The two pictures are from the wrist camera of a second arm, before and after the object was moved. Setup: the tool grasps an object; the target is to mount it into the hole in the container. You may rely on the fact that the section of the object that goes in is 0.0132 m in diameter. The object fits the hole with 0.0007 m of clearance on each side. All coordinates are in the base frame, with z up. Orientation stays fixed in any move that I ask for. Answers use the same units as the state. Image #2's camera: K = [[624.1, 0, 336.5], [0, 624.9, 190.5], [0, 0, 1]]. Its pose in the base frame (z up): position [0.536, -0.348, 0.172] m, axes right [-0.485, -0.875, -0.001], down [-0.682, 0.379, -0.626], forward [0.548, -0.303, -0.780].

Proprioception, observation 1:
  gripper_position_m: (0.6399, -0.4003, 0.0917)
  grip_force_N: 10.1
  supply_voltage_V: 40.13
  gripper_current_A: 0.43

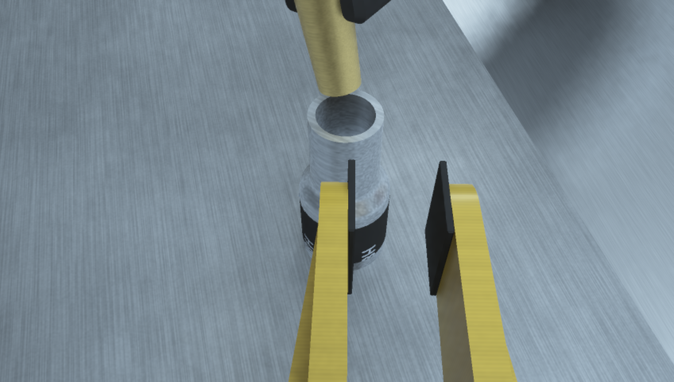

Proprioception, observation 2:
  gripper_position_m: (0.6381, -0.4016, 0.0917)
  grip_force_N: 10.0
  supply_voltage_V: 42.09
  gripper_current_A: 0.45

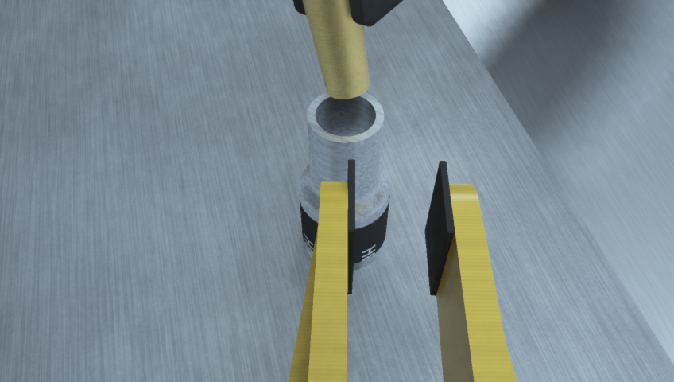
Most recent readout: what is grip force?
10.0 N

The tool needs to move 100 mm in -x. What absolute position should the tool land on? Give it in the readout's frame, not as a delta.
(0.5381, -0.4016, 0.0917)

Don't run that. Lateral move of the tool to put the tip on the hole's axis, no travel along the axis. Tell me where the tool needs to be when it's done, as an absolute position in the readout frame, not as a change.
(0.6341, -0.3987, 0.0917)
